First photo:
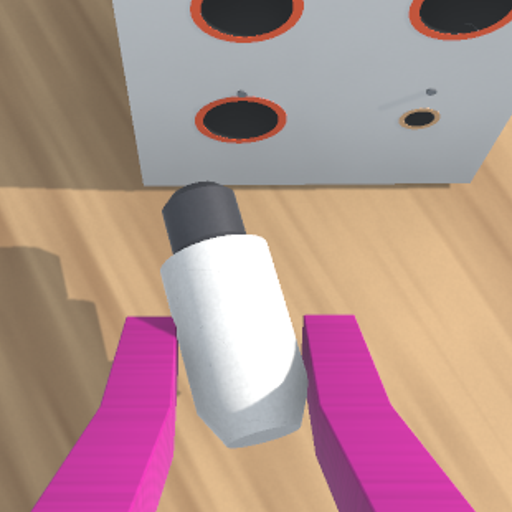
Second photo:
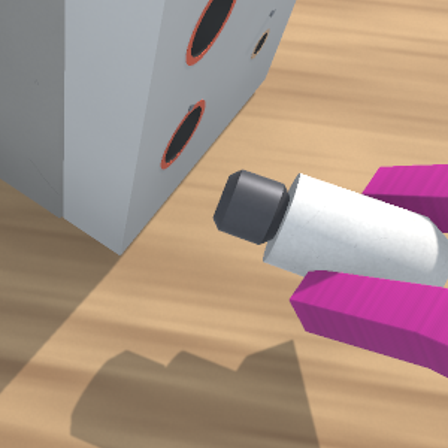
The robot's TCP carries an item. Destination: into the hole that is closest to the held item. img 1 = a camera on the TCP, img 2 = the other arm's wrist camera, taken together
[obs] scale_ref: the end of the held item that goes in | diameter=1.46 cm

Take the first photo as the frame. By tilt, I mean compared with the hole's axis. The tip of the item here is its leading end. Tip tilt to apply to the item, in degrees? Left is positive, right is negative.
-14°
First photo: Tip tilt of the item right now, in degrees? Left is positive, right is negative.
+14°
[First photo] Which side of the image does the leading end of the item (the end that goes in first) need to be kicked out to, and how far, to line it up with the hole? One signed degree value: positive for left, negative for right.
-14°
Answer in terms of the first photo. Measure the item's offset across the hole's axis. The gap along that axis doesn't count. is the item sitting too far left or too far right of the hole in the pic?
too far left
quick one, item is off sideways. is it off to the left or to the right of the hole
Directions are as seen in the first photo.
to the left
